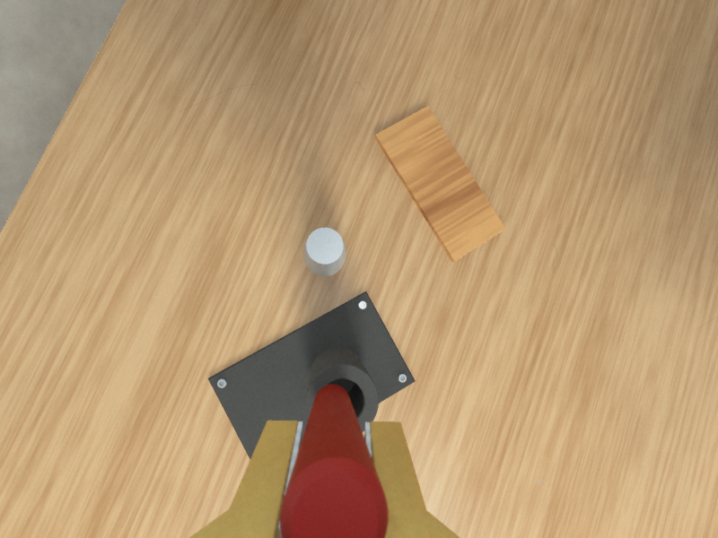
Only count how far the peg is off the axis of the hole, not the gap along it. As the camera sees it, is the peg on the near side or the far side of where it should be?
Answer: the near side

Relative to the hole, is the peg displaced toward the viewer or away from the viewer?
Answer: Toward the viewer

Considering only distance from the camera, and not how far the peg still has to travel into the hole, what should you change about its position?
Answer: Move it farther from the camera

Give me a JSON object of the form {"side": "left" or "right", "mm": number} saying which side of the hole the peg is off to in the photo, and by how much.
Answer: {"side": "left", "mm": 3.9}

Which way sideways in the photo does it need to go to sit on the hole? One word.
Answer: right

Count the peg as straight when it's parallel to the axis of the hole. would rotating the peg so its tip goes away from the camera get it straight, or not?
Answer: no

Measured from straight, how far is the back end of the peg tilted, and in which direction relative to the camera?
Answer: 8°, toward the camera

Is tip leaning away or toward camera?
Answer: away
